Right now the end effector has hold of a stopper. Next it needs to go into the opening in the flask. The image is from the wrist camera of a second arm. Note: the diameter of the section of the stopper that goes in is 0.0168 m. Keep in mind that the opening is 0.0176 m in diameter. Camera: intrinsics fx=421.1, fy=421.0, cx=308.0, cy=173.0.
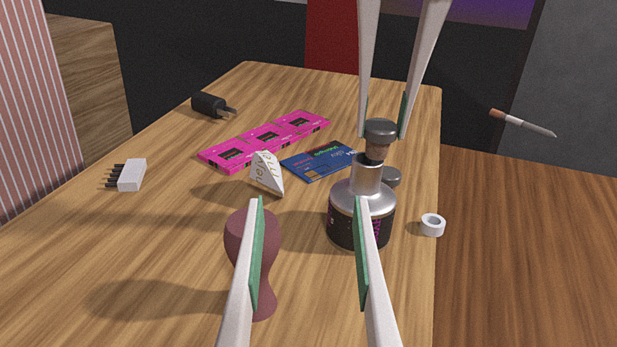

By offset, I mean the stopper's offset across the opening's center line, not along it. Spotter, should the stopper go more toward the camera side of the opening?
Yes

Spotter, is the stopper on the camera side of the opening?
No

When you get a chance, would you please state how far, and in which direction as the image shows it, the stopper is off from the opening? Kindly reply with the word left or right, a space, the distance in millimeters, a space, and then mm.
right 4.8 mm
